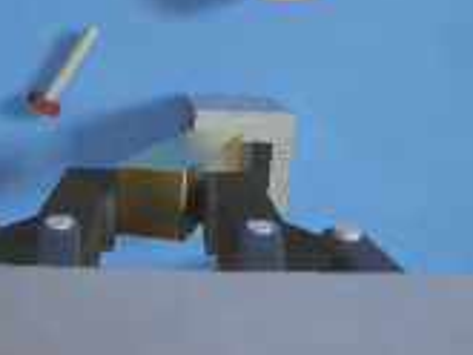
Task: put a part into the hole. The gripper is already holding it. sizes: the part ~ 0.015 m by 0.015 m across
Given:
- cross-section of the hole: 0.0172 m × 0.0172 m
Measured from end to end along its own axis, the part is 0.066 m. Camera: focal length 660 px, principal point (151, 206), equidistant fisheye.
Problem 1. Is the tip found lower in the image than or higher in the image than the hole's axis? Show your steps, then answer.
Tip at (216, 155), hole at (244, 167)
Gap along the axis ≈ 10.8 mm
Pushed straight in, it lands at (210, 146)
Its miss has a component of 21.8 px toward the top of the picture
Scale that way ≈ 3.06 px/mm
Offset = 21.8 / 3.06 = 7.1 mm
Answer: higher
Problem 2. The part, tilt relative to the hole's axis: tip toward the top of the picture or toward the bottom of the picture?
down
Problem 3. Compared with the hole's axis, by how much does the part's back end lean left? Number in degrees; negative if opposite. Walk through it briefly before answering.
Tip at (216, 155)
50 mm back along its center line: (170, 187)
If it were straight, that would be at (252, 212)
The difference has a component of 80.8 px left
At about 4.39 px/mm, that's 80.8 / 4.39 = 18.4 mm
Its back end leans asin(18.4 / 50) = 22° that way, so its tip points right
Answer: 22
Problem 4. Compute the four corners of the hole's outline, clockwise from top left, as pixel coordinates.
(220, 140), (273, 142), (268, 194), (216, 193)
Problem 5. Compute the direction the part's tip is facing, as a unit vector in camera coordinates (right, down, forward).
[0.30, -0.22, 0.93]
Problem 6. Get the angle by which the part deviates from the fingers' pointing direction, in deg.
18°
